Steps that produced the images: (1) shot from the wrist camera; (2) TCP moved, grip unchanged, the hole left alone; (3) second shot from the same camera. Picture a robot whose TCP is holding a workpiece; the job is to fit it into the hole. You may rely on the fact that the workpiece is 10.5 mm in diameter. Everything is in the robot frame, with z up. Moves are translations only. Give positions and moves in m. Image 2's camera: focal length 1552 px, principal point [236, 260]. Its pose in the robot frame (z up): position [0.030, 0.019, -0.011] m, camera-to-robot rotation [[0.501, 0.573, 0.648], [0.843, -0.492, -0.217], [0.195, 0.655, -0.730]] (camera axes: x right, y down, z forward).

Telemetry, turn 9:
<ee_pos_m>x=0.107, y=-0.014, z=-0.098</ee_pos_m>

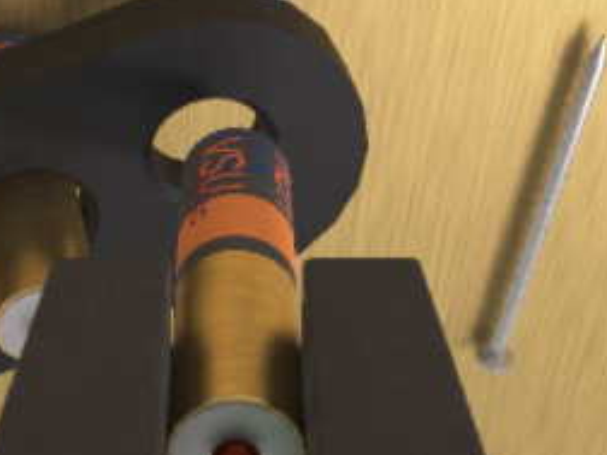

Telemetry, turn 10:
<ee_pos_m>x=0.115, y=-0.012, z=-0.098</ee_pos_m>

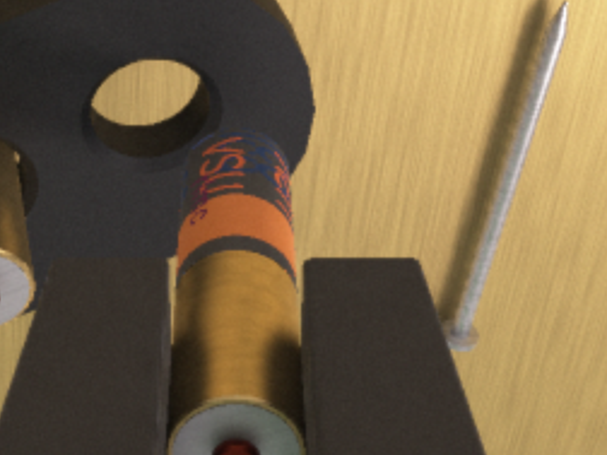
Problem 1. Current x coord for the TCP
0.115

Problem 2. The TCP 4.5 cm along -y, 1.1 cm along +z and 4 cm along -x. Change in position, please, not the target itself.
x=-0.040, y=-0.045, z=0.011
